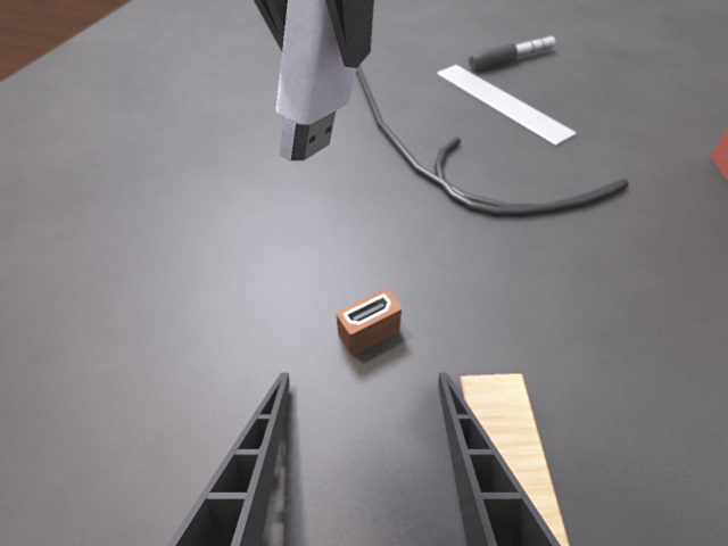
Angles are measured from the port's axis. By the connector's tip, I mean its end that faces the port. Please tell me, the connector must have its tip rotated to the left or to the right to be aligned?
To the right.
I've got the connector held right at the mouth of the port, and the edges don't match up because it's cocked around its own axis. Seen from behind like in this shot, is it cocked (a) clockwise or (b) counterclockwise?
b
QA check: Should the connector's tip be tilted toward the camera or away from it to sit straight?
The tip should be tilted 6.5° away from the camera.
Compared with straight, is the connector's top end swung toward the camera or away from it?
The top end is swung away from the camera.
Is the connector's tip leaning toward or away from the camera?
It's leaning toward the camera.
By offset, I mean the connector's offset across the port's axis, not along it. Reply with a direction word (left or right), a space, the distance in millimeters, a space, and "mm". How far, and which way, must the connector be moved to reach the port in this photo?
right 13 mm
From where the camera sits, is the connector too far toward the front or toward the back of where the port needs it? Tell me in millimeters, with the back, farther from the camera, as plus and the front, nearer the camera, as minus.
-6 mm
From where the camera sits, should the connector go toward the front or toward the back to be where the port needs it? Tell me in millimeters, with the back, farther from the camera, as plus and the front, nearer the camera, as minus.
+6 mm
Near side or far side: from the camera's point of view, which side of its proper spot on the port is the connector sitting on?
Near side
